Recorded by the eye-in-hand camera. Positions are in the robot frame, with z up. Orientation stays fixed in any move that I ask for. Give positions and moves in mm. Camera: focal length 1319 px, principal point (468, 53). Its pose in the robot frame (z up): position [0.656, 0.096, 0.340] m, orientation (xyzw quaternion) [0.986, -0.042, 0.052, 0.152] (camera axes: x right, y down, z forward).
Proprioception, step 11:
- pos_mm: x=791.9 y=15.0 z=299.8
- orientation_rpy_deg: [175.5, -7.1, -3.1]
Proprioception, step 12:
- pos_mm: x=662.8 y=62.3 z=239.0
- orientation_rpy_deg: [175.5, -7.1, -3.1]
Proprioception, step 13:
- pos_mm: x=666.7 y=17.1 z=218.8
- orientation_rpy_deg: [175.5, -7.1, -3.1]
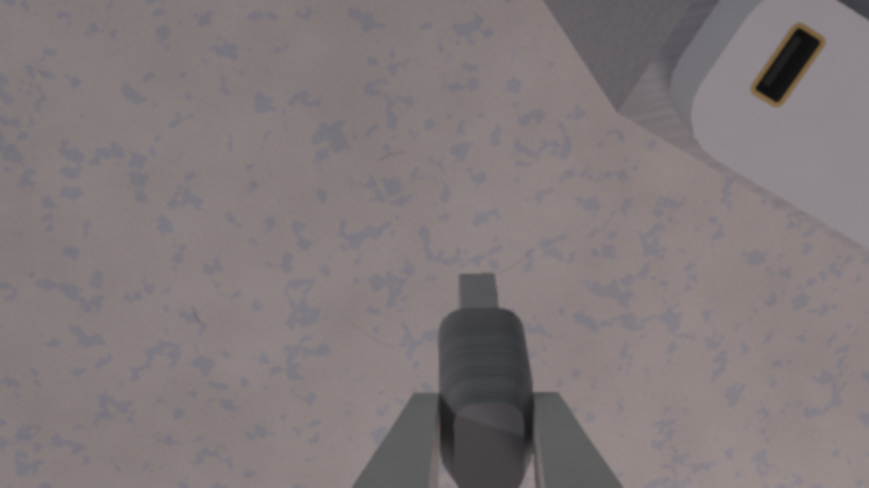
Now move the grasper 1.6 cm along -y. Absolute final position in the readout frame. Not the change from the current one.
x=666.7 y=1.1 z=218.8
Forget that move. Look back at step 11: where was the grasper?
x=791.9 y=15.0 z=299.8
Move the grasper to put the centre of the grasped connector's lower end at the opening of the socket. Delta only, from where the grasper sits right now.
x=60.0 y=8.1 z=-57.5
